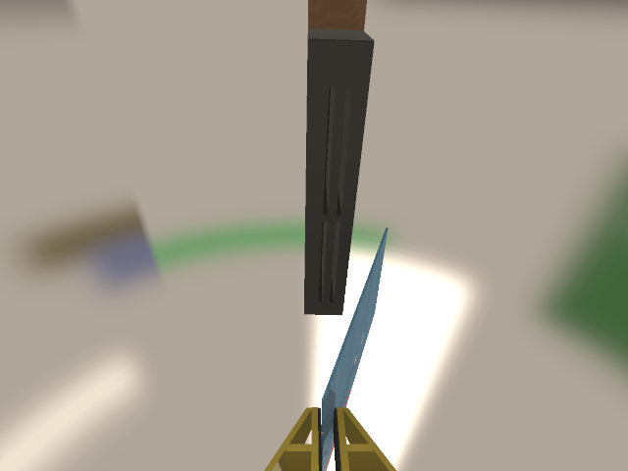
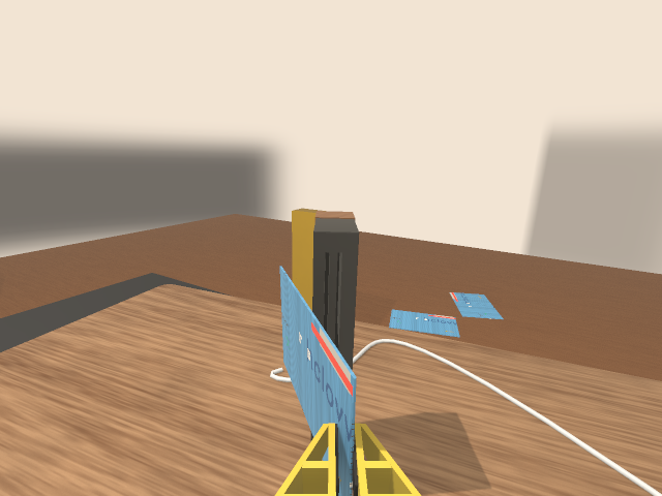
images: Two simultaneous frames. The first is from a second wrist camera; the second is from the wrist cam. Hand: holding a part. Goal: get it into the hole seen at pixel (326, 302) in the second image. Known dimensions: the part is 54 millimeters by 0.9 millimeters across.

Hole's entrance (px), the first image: (334, 266)
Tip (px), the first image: (380, 273)
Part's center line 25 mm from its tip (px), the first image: (368, 308)
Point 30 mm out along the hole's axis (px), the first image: (337, 311)
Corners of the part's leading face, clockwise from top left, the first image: (385, 229), (387, 230), (375, 310), (373, 310)
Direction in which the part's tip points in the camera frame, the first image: [0.35, -0.52, 0.78]
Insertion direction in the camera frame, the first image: [0.00, -0.59, 0.81]
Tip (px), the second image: (282, 316)
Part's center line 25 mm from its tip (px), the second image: (295, 342)
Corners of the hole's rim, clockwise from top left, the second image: (325, 252), (329, 252), (327, 349), (322, 349)
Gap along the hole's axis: 8.8 mm
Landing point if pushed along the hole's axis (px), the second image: (284, 308)
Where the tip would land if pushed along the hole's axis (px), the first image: (377, 262)
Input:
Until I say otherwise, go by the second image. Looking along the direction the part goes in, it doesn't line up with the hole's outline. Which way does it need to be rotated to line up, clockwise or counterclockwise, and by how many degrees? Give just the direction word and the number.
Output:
clockwise 2
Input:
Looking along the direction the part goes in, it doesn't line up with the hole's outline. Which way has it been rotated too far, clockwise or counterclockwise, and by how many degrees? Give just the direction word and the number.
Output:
counterclockwise 2
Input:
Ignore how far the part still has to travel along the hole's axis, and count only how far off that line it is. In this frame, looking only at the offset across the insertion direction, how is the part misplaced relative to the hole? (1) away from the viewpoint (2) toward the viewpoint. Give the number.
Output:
1
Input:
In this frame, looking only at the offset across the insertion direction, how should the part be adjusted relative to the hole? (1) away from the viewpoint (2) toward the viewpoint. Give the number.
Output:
2
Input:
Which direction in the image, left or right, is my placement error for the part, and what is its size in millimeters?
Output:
Left, 21.1 mm
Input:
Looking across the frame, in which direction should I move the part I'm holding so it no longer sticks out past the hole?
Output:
To the right.
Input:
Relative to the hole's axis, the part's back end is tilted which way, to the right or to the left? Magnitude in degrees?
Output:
21 degrees right
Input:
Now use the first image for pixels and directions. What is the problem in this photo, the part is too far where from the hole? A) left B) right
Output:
B
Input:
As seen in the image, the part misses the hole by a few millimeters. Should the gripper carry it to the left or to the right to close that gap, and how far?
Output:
To the left, 22.2 mm
